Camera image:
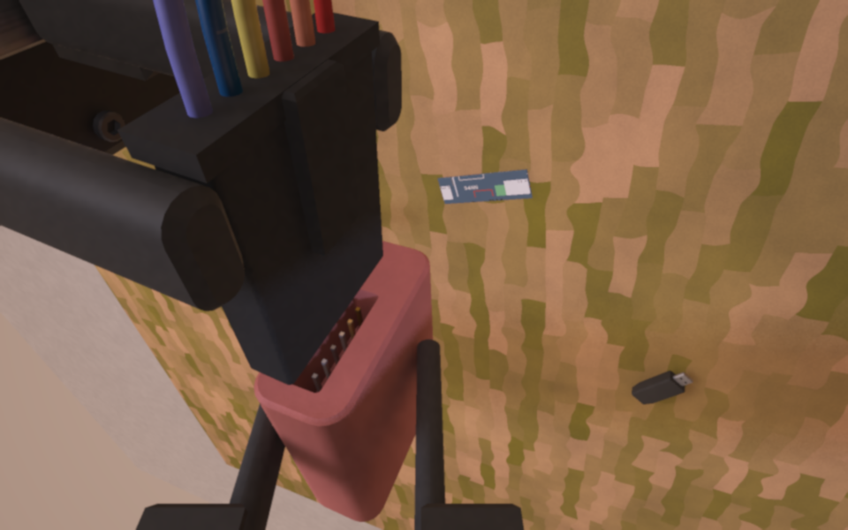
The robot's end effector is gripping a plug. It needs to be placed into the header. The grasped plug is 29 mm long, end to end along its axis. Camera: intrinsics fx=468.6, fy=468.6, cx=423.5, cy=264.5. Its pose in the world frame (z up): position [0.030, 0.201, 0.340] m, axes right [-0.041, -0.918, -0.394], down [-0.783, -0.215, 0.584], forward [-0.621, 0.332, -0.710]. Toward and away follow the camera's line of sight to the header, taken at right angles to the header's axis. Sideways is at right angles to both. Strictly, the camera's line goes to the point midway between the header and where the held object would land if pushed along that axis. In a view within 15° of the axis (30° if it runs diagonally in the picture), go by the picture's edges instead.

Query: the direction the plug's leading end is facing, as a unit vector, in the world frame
[-0.99, 0.12, -0.12]

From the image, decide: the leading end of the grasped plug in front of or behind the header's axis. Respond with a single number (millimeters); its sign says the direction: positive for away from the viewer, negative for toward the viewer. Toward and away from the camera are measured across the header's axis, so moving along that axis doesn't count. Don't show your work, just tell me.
-12.9

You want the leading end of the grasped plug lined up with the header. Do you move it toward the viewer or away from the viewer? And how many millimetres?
12.9 mm away

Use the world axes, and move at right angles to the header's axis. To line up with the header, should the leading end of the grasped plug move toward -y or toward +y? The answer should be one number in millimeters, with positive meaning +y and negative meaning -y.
8.5

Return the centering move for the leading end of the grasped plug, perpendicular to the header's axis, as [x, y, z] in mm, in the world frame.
[1.6, 8.5, -9.6]

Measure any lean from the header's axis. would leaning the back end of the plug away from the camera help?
yes

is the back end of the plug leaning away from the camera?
no

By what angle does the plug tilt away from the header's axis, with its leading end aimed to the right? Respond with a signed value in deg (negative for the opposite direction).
-3

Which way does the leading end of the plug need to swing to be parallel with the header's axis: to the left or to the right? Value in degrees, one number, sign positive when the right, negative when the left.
3
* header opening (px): (336, 335)
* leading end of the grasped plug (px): (324, 306)
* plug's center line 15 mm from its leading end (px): (303, 209)
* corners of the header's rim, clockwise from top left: (350, 286), (380, 295), (318, 394), (285, 381)
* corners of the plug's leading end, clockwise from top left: (348, 242), (385, 255), (292, 388), (248, 368)
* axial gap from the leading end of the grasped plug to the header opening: 22.7 mm
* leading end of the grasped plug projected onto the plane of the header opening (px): (352, 400)
